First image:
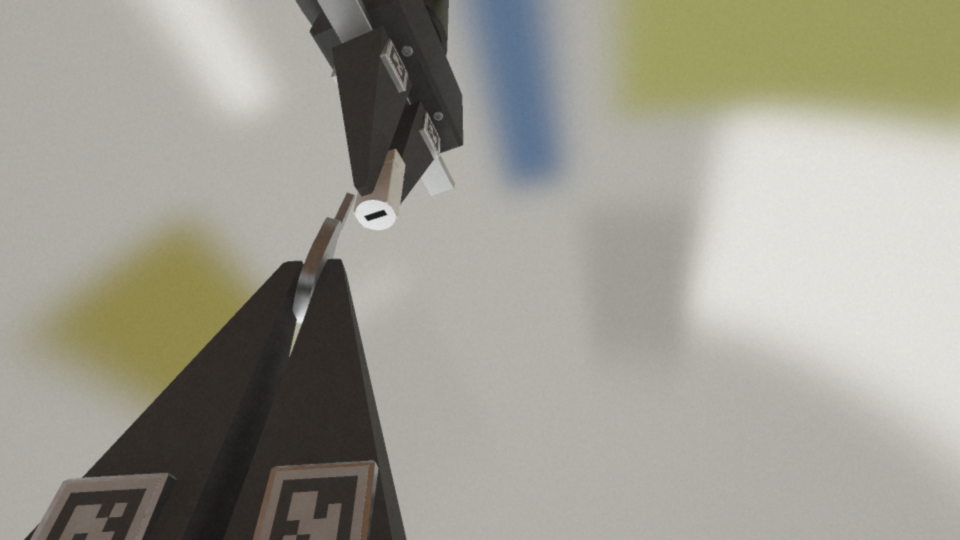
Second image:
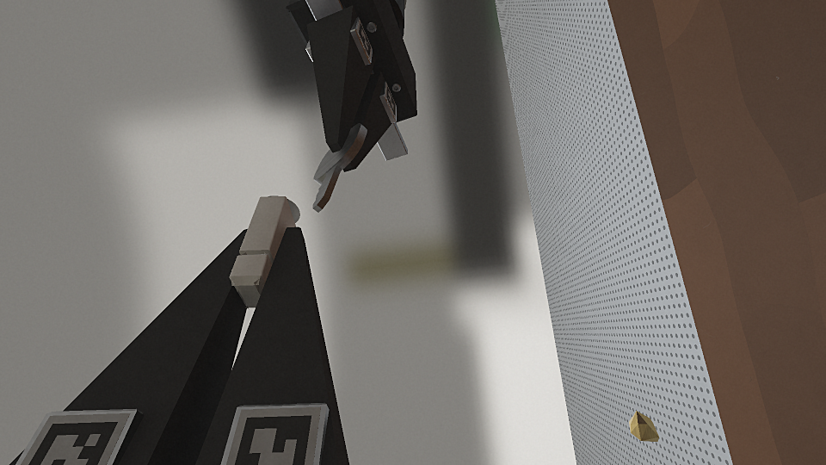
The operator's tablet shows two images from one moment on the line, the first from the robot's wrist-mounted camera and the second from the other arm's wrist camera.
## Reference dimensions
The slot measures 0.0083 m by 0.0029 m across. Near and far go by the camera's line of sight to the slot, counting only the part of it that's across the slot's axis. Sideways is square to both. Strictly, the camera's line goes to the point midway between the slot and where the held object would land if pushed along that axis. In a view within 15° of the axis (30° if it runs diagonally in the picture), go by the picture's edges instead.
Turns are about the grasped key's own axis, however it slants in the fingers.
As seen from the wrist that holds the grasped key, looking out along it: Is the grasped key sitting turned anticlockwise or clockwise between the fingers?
Clockwise
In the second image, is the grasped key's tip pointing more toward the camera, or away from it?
Toward
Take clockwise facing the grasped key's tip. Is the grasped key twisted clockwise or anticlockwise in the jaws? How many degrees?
Anticlockwise, 24°
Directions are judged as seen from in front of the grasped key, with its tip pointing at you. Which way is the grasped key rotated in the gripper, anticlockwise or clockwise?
Anticlockwise
